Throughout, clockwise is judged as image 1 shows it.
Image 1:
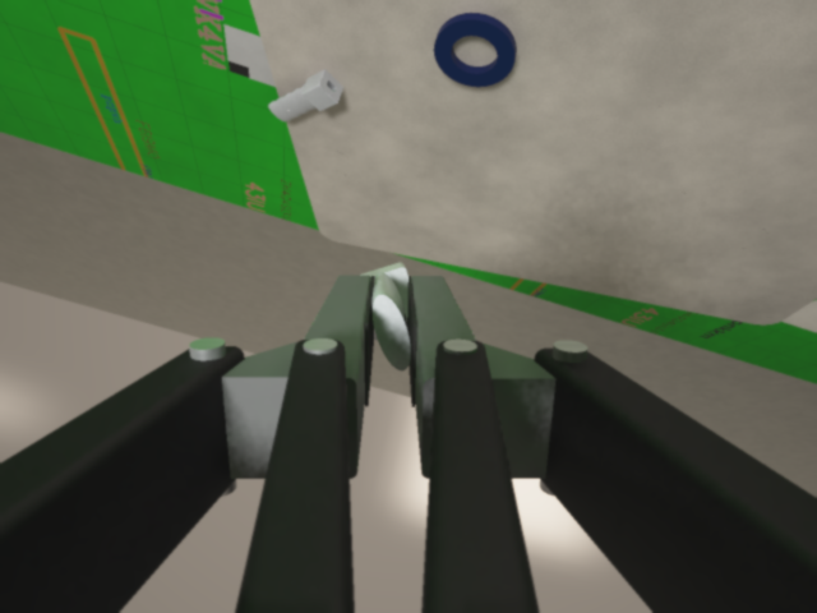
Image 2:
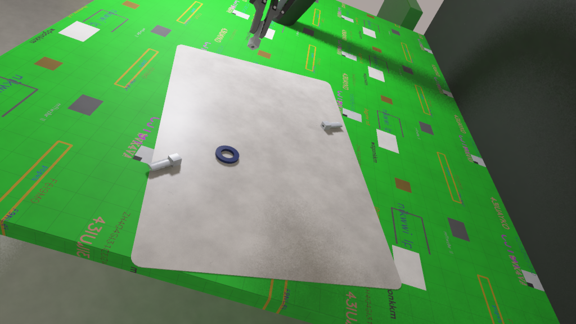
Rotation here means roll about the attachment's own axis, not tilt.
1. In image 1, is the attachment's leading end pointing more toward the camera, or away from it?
Away
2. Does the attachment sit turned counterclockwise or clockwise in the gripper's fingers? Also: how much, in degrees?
Counterclockwise, 18°
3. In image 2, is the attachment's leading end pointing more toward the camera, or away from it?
Toward
